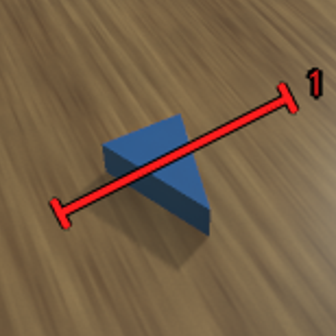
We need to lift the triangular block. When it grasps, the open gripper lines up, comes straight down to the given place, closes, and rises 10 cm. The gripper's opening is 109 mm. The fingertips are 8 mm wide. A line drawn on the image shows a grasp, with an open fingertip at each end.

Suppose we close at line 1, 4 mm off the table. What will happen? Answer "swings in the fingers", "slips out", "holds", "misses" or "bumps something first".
holds
